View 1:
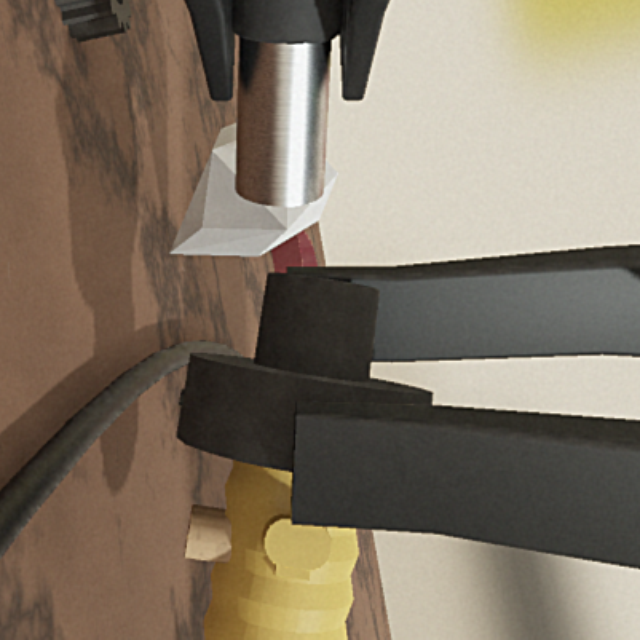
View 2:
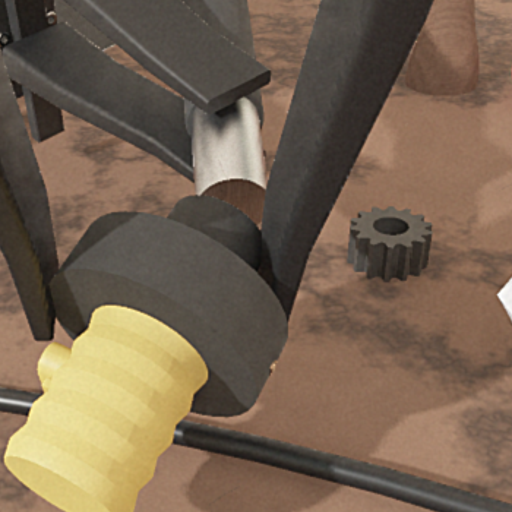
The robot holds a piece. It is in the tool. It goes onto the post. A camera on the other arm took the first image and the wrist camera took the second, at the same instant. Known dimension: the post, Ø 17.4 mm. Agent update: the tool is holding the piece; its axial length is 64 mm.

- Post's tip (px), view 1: [279, 189]
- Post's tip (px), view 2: [233, 206]
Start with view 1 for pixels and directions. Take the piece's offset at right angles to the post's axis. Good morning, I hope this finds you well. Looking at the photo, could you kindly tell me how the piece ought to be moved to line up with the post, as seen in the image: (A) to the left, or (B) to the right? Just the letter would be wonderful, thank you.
A
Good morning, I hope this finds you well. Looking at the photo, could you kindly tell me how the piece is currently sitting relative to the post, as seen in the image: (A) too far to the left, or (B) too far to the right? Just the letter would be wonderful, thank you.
B
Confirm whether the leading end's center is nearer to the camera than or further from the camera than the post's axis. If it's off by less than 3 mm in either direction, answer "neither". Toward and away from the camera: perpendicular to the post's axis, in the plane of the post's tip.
Nearer
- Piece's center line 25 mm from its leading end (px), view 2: [164, 323]
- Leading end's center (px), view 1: [323, 281]
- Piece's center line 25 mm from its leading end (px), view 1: [304, 417]
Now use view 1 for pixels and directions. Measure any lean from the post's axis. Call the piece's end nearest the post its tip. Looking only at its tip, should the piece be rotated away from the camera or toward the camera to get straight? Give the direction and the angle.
Toward the camera, 30°
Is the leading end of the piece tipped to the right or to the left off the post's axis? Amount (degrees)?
6° right
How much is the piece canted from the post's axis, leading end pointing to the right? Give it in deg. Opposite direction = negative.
+6
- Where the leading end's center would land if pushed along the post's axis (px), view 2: [215, 177]
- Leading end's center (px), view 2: [219, 231]
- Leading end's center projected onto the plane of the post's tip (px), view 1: [327, 199]
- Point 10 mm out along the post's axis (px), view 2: [236, 237]
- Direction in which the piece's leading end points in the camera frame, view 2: [0.47, -0.77, 0.43]
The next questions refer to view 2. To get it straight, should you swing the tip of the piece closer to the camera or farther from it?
farther
